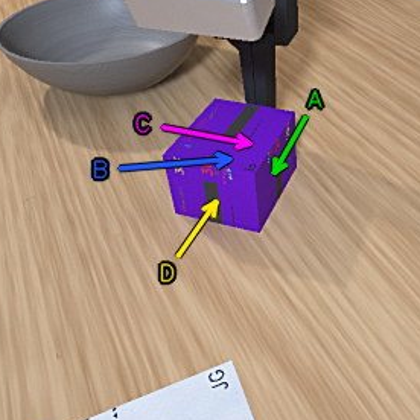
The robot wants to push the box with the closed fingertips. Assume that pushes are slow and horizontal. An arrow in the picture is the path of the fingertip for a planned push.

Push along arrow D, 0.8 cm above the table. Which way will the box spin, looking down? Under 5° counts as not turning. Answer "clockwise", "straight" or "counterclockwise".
straight
